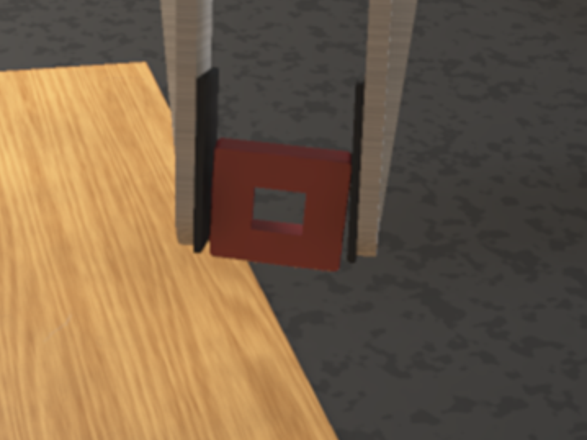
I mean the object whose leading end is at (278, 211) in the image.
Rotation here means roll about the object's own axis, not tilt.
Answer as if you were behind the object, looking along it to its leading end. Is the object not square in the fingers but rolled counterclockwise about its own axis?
yes
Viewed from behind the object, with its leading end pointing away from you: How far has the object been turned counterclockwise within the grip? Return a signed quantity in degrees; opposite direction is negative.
4
